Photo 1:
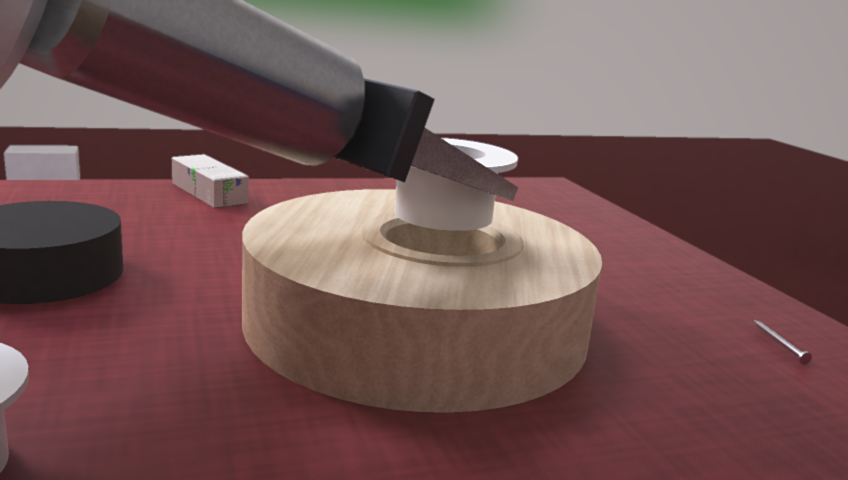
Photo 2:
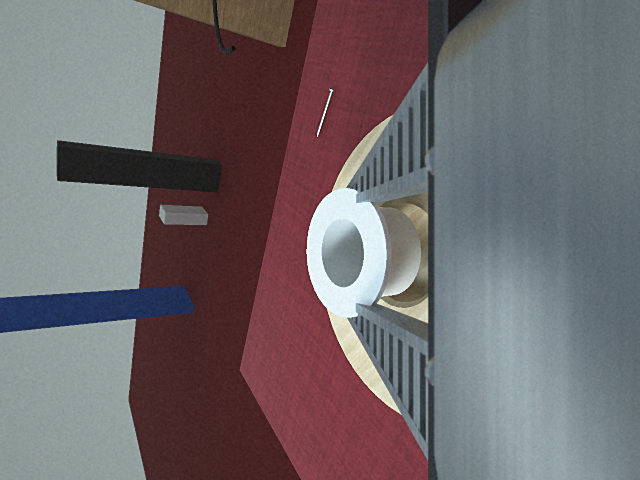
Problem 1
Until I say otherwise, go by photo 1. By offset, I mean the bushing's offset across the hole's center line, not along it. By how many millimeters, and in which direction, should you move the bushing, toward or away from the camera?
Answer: 1.2 mm away from the camera
